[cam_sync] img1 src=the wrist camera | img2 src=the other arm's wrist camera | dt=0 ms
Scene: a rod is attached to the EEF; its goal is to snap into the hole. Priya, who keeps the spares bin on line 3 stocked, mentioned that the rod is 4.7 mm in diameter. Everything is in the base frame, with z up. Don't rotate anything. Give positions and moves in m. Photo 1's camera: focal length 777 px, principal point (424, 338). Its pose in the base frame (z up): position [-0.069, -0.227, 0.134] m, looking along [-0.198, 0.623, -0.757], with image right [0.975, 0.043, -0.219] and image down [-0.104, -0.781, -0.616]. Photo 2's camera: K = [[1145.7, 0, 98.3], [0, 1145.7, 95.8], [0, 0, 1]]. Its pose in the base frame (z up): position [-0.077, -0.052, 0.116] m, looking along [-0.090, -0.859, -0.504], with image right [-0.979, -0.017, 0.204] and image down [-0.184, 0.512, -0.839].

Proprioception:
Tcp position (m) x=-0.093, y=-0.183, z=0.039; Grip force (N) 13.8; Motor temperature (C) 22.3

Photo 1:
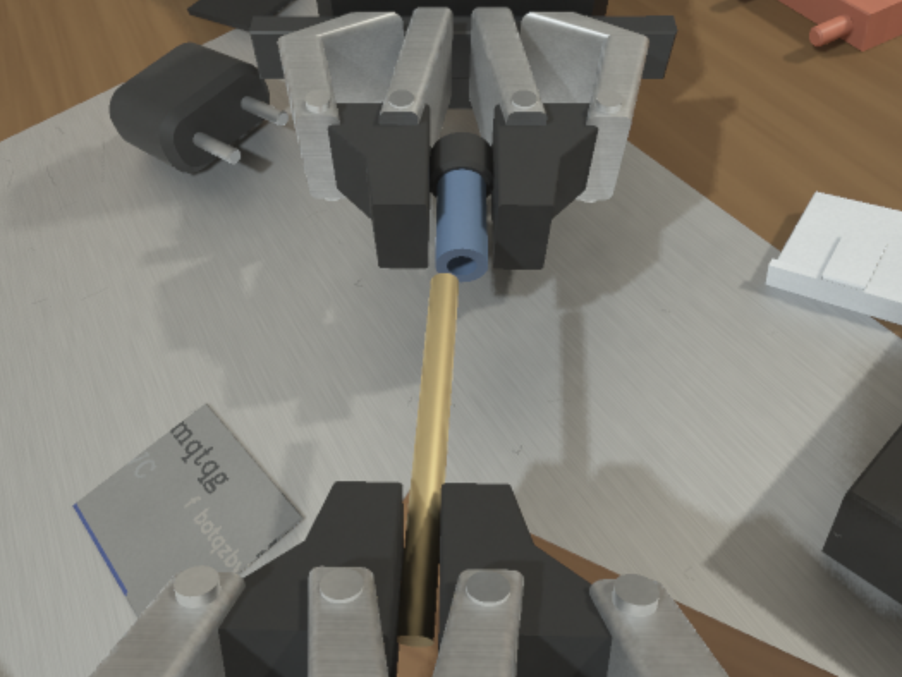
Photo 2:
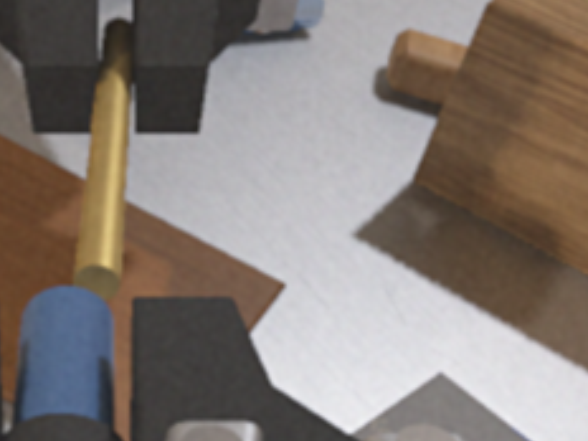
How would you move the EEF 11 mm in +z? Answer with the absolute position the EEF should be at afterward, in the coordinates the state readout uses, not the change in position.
x=-0.093, y=-0.183, z=0.050
